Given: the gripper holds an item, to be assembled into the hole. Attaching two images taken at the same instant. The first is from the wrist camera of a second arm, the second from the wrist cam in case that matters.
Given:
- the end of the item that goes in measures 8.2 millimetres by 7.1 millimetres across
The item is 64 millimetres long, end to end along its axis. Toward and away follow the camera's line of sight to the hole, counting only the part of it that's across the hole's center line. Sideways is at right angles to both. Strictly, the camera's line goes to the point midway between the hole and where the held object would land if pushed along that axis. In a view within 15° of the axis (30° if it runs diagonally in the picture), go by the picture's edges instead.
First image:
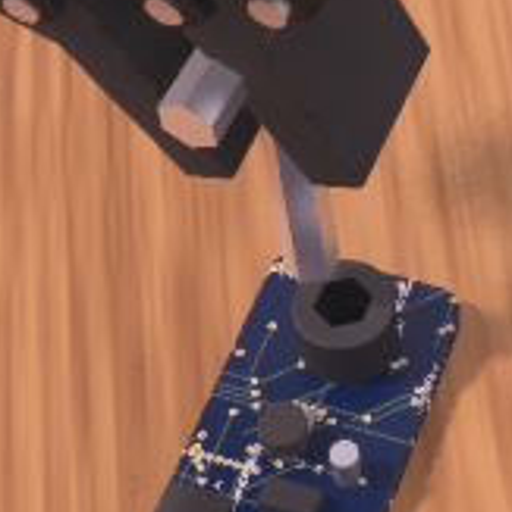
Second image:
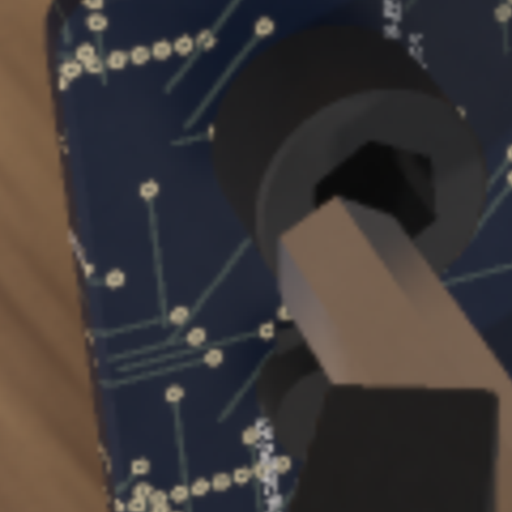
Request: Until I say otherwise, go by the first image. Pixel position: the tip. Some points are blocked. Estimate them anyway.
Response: (312, 262)
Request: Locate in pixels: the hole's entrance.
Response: (343, 301)
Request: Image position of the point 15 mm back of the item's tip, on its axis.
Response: (302, 204)
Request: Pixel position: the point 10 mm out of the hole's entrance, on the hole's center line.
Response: (337, 265)
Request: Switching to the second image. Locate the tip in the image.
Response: (334, 253)
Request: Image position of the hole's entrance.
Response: (375, 203)
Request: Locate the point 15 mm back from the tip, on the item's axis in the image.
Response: (414, 373)
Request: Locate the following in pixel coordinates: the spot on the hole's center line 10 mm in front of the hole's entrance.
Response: (427, 275)
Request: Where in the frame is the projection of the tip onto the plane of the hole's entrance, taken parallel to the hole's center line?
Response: (302, 204)
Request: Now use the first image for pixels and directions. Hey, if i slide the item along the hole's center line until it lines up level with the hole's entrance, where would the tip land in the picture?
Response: (316, 287)
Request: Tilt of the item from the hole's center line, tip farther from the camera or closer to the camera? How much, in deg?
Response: 0 degrees
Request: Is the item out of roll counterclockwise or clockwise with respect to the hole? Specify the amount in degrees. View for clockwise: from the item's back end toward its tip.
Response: 4 degrees clockwise
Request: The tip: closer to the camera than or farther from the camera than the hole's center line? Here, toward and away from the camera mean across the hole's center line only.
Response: farther
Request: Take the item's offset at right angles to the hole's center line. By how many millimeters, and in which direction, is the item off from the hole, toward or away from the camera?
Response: 3.3 mm away from the camera
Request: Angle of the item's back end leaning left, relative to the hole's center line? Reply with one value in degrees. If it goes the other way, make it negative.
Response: 0
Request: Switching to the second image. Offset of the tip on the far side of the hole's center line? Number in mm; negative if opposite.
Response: -3.1
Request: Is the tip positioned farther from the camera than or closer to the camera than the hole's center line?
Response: closer
